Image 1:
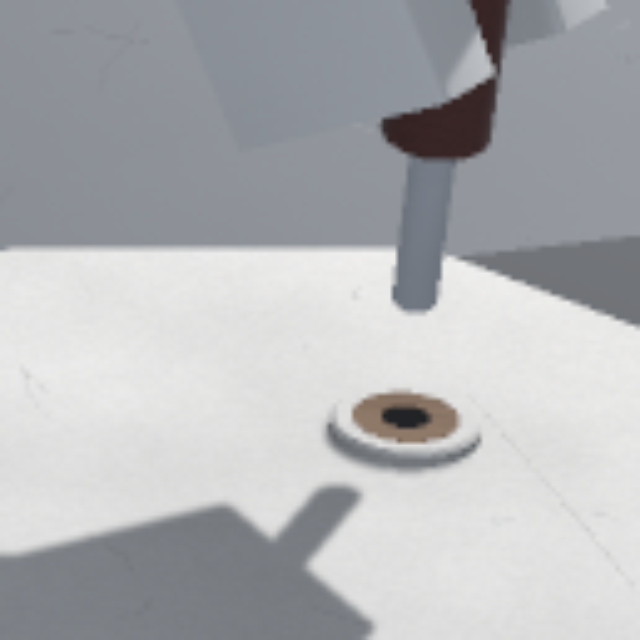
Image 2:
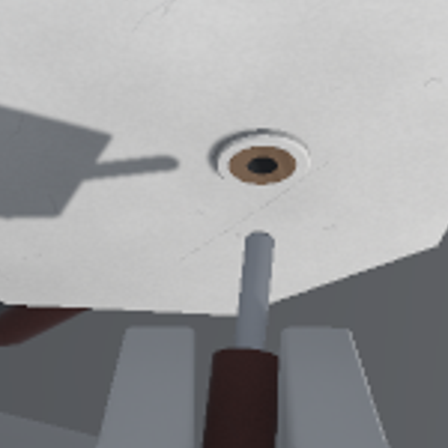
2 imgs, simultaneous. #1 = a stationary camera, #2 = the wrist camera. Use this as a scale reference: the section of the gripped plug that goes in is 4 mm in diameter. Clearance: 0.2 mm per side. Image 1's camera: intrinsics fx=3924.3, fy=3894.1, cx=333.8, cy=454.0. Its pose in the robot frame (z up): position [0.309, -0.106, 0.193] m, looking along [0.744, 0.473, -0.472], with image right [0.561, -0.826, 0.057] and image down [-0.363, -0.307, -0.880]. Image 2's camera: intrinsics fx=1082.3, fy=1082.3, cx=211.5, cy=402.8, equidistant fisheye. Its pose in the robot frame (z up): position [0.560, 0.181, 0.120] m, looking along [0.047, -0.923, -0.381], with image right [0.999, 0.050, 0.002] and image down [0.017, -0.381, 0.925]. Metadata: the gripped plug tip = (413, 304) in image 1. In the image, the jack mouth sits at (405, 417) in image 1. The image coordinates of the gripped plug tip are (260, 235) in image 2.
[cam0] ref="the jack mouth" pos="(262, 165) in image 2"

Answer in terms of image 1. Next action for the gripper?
Tilt the gripped plug's tail end 2° to the left and 8° away from the viewer, pivoting on its tip. Shift the gripped plug 0.6 mm away from the viewer. Then slide it straight in.
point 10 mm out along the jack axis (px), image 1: (413, 317)
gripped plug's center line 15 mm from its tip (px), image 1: (432, 160)
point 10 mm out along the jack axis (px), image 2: (264, 225)
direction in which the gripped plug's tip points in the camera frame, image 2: [0.11, -0.95, 0.28]
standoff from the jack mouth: 11.5 mm
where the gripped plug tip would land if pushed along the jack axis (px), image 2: (258, 166)
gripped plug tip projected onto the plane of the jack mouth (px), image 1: (405, 420)
